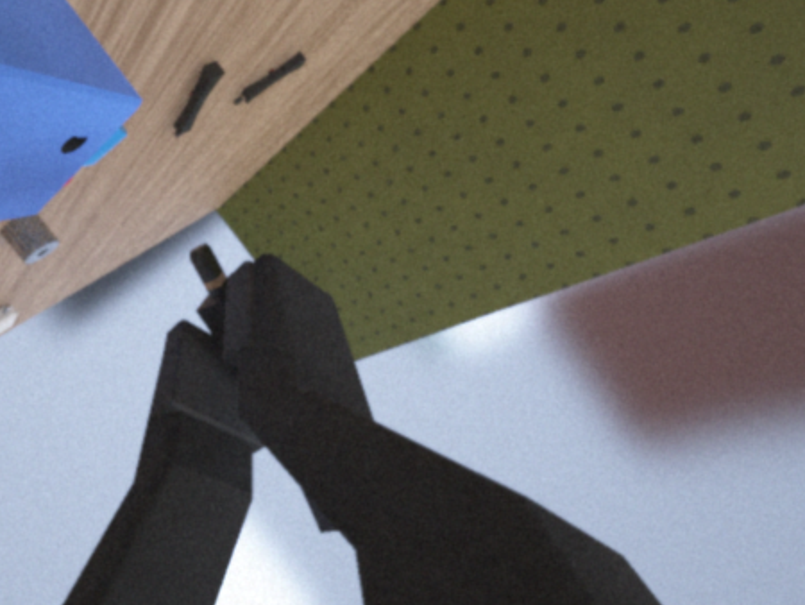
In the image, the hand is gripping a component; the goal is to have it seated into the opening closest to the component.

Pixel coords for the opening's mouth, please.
(74, 143)
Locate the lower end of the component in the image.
(198, 247)
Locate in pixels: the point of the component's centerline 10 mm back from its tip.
(223, 293)
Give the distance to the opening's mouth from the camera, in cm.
8.4 cm
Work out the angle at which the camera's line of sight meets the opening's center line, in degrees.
67
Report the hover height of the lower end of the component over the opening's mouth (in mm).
27.8
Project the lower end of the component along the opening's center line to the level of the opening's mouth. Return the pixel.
(104, 125)
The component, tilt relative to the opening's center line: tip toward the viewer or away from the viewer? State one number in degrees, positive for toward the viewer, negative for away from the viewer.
+12
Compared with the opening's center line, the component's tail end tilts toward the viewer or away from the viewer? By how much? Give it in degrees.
12 degrees away
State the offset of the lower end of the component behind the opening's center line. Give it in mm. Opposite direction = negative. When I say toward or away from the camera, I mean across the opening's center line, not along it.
+1.1
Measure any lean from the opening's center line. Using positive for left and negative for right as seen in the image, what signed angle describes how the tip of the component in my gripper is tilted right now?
-9°
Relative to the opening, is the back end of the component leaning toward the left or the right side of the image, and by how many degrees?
Toward the left side, 9 degrees
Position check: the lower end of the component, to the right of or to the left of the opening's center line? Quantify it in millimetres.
6.1 mm right
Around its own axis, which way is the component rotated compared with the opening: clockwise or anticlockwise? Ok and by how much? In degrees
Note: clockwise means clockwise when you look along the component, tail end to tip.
Unclear from this view: probably between 5 degrees clockwise and 26 degrees anticlockwise. I'd look again from closer, or from another side.
